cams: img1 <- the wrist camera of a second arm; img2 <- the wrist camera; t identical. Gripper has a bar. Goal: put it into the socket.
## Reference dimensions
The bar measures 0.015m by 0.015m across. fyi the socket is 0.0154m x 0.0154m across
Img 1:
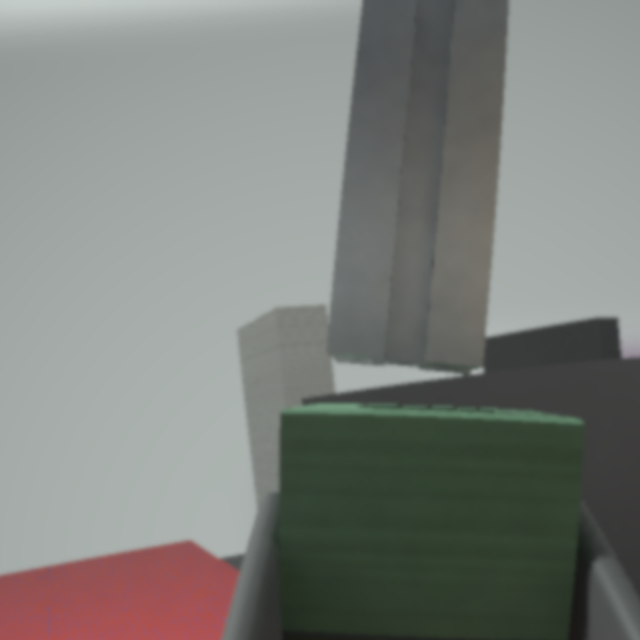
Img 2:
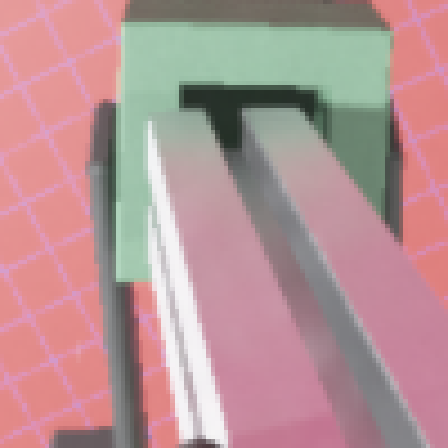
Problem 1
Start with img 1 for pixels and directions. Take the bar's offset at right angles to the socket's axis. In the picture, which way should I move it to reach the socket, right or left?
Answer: right
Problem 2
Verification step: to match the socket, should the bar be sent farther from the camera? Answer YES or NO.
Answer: YES
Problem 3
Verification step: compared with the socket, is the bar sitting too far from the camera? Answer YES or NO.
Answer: NO
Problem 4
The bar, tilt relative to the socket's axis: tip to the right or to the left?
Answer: left
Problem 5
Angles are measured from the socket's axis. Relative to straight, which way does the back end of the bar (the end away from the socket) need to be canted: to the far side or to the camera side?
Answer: Camera side
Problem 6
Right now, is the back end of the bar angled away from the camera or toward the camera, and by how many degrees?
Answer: Away from the camera, 2 degrees
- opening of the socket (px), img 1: (430, 408)
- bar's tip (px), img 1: (403, 364)
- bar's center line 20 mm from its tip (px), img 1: (419, 183)
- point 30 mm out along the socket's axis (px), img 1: (436, 141)
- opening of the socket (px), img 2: (252, 157)
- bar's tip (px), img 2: (223, 182)
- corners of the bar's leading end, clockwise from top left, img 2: (146, 111), (297, 107), (296, 251), (149, 256)
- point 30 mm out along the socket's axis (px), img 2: (265, 236)
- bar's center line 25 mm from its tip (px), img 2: (247, 244)
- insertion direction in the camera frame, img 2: [-0.08, -0.46, 0.88]
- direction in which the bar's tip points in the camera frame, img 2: [-0.14, -0.43, 0.89]
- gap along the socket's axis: 5 mm
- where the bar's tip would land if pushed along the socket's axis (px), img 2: (222, 171)
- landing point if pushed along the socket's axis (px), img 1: (401, 408)
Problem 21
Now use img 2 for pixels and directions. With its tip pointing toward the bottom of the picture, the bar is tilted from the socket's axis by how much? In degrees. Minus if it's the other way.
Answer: 1
